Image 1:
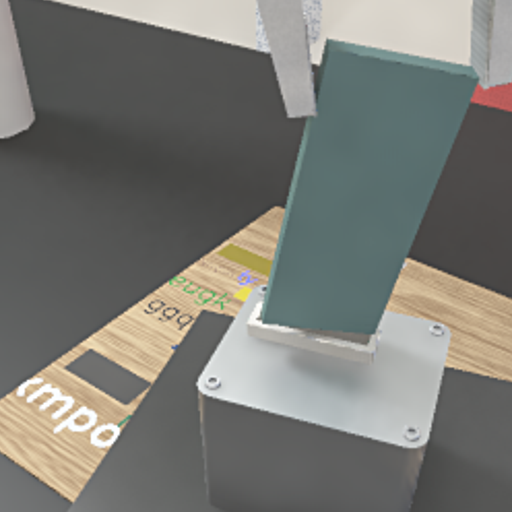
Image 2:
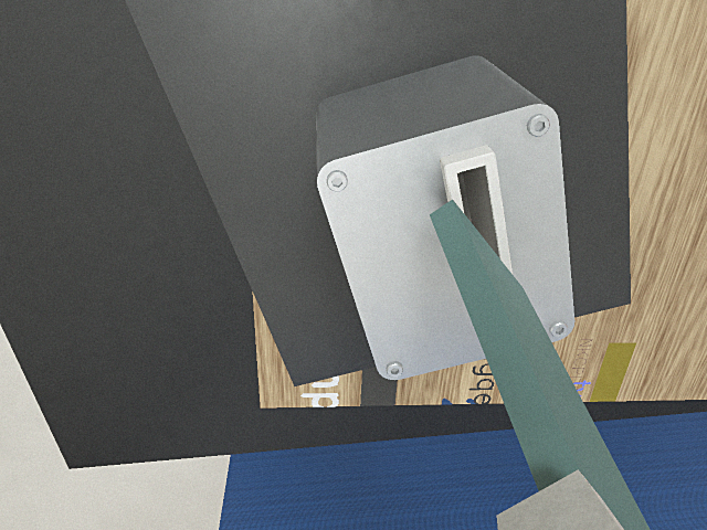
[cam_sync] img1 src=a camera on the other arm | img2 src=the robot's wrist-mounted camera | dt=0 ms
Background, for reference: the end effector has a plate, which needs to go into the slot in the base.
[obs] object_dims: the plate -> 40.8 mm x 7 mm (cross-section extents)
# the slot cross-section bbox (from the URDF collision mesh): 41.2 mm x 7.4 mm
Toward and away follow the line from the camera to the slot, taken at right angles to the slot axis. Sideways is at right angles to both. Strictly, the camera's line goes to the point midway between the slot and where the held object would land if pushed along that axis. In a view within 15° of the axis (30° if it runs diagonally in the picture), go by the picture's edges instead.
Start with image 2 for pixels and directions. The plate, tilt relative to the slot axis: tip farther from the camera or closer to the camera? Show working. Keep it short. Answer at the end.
Tip at (479, 253)
50 mm back along its center line: (551, 407)
If it were straight, that would be at (544, 380)
The difference has a component of 31.6 px farther from the camera
At about 3.58 px/mm, that's 31.6 / 3.58 = 8.8 mm
Its rear end leans asin(8.8 / 50) = 10° that way, so its tip points closer to the camera
Final answer: Closer

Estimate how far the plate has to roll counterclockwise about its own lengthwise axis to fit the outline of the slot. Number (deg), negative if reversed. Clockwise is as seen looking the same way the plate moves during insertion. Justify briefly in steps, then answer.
Across its tip, its midline runs from (468, 260) to (490, 246)
Matched to the slot, that would run from (466, 256) to (491, 249)
So it's rolled about 23° counterclockwise
Final answer: -23

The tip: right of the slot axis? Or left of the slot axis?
Left

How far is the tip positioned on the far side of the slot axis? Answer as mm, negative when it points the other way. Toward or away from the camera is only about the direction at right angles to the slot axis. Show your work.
Image 2: tip at (479, 253), slot at (482, 238)
Image 1: tip at (318, 323), slot at (313, 326)
Let g be the gap along the axis, d the offset away from image 2's camera, and s the offset to the right in image 2
s ≈ -2.7 mm
In image 2 it looks 3.1 mm out along the axis: 0.53 g + 0.85 d + 0.01 s = 3.1
In image 1 it looks 1.1 mm out along the axis: 0.76 g + 0.02 d + 0.65 s = 1.1
Solving: g = 3.7 mm, d = 1.4 mm
Final answer: 1.4

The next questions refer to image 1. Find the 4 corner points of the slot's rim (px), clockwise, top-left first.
(263, 307), (371, 332), (367, 345), (256, 319)

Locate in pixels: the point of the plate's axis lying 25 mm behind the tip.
(336, 268)

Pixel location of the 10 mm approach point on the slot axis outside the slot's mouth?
(315, 304)

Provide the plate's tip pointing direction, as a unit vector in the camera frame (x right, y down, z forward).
[-0.22, 0.70, 0.69]

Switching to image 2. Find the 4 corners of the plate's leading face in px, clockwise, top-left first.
(429, 214), (452, 198), (522, 287), (501, 299)

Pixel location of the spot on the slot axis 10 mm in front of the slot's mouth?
(492, 256)

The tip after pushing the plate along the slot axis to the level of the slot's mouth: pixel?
(475, 246)

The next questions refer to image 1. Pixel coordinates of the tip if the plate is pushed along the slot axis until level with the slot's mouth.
(317, 331)

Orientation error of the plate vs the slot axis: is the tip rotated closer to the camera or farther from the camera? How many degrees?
1° farther

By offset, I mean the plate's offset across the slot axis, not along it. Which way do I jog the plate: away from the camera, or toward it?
away

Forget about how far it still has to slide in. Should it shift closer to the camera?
No

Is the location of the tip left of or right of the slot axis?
Right

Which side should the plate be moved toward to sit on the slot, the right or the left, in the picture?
left
